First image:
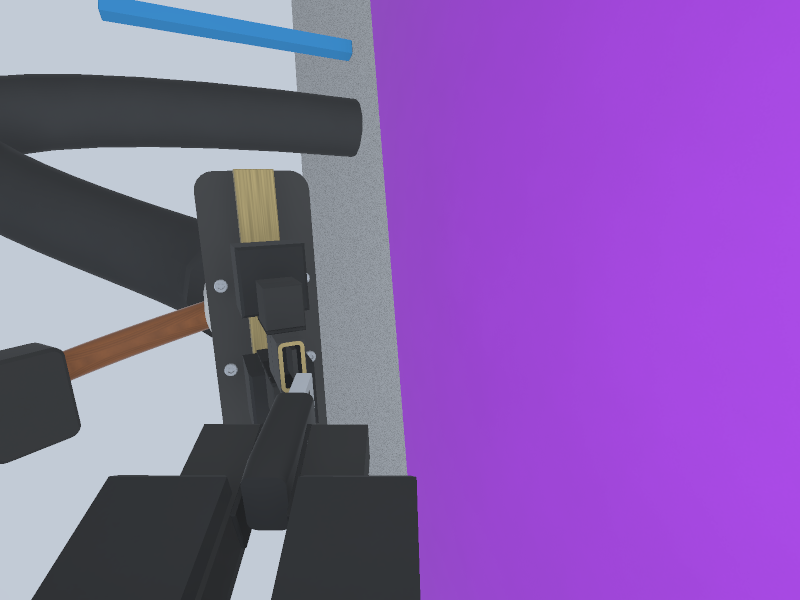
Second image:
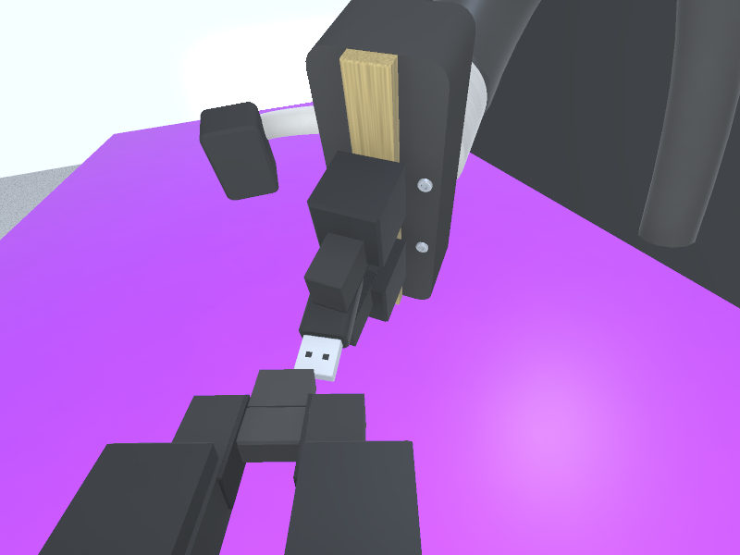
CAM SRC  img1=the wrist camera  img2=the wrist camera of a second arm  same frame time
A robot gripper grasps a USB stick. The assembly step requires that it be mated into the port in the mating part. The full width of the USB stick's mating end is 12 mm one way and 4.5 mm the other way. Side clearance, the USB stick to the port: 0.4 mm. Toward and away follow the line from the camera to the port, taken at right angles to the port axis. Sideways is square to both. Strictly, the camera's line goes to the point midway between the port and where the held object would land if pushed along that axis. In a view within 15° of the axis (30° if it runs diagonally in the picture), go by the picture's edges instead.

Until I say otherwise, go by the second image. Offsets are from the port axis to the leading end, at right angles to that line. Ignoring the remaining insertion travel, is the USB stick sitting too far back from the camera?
Yes.

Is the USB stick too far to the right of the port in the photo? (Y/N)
Y

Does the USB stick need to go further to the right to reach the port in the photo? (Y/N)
N

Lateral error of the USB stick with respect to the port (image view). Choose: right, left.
Right

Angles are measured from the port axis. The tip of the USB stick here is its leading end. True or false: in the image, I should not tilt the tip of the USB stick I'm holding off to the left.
True

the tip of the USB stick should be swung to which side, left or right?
right

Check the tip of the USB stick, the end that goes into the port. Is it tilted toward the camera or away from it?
Away from it

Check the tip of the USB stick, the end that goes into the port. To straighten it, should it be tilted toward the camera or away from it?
Toward the camera
